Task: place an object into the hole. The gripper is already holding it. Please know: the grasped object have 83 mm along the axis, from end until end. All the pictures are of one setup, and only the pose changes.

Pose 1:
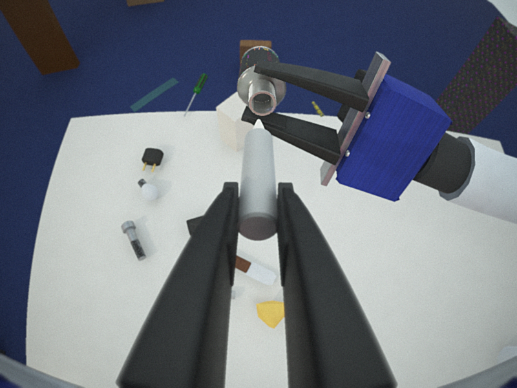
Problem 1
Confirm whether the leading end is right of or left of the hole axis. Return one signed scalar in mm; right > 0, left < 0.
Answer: -3
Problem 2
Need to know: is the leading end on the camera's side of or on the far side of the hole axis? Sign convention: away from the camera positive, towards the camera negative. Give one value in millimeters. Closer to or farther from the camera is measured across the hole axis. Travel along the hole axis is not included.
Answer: -2
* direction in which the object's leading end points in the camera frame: [0.00, -0.65, 0.76]

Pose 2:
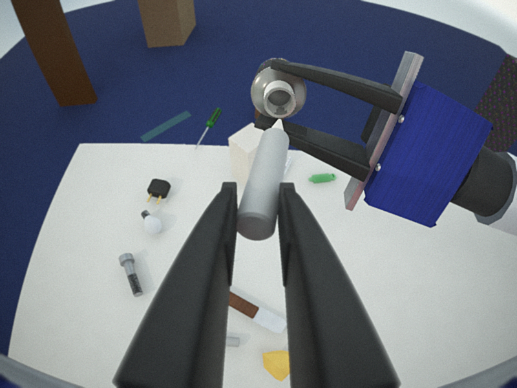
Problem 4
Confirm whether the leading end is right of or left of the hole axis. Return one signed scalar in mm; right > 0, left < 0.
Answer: -1
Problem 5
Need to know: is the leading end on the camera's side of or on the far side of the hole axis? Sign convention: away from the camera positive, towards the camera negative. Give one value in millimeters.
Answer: 10
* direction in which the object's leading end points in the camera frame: [0.16, -0.65, 0.74]

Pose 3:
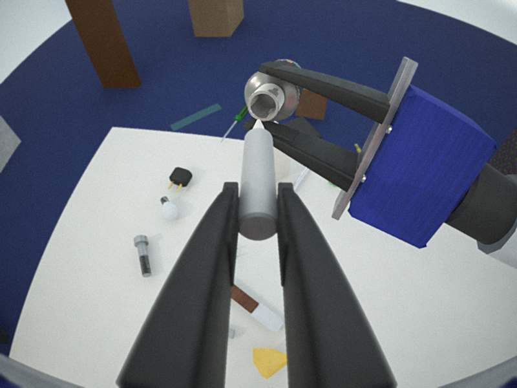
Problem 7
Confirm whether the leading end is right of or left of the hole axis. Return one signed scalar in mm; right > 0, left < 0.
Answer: -2
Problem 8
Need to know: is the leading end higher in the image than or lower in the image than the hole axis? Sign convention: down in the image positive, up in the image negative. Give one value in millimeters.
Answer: 8
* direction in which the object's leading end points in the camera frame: [0.00, -0.65, 0.76]

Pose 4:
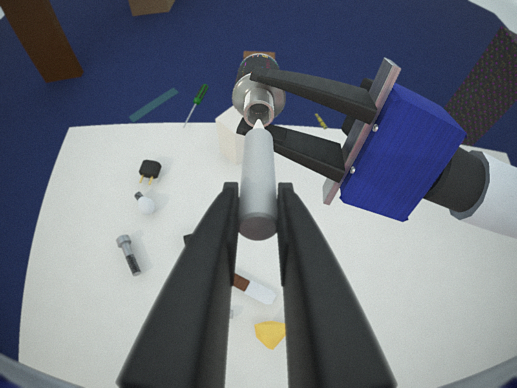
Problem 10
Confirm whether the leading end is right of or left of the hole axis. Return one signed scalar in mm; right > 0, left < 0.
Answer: 0
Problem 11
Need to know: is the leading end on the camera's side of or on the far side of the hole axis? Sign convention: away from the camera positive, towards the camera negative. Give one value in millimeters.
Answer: 0
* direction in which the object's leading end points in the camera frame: [0.00, -0.65, 0.76]

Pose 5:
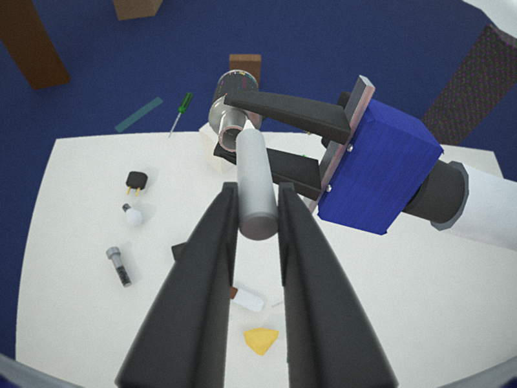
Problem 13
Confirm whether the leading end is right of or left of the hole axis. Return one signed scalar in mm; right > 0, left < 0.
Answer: 8
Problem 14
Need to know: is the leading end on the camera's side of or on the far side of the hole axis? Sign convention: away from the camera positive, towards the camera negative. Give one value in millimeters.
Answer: -14
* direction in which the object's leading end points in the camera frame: [-0.08, -0.64, 0.76]

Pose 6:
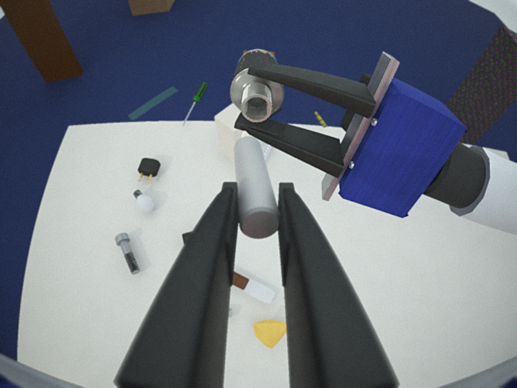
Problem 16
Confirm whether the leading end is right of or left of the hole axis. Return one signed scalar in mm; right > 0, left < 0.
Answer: -6
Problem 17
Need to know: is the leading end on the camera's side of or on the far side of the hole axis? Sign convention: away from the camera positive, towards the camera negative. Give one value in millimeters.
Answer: 11
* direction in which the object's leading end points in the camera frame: [-0.11, -0.56, 0.82]

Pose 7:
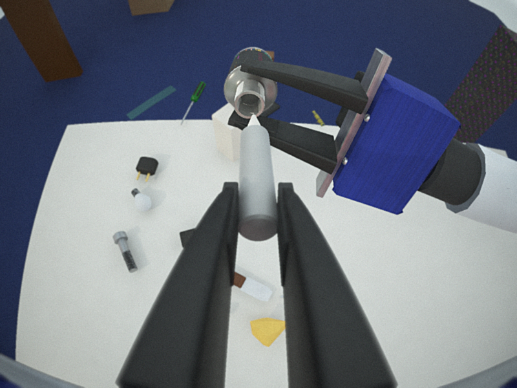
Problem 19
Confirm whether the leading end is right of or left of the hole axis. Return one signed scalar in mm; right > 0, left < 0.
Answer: 3
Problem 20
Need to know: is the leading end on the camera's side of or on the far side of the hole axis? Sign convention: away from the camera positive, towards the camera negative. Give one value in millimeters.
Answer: 2
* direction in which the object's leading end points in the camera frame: [-0.03, -0.68, 0.73]
